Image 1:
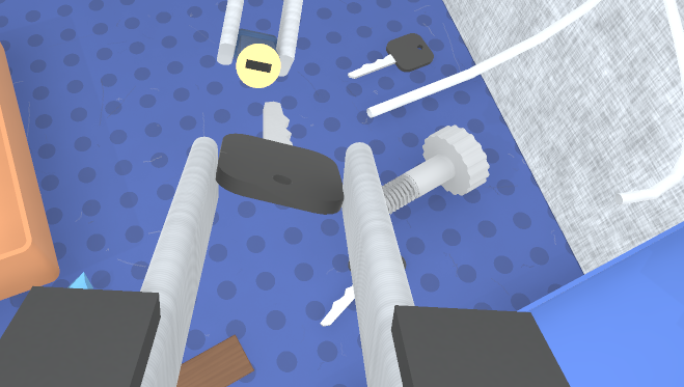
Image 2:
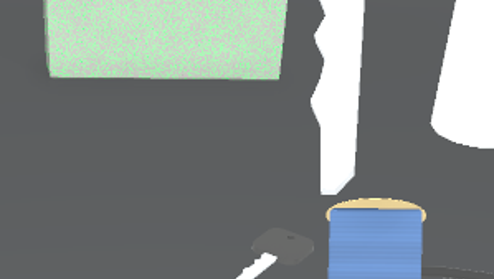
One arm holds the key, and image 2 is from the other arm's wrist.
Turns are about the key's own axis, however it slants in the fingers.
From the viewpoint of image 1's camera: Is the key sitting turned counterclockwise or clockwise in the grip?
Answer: clockwise

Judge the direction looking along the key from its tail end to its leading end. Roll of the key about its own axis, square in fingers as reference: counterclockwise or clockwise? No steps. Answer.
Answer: clockwise

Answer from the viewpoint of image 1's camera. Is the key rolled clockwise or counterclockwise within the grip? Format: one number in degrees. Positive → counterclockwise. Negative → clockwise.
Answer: -13

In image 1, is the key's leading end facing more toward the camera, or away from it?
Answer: away
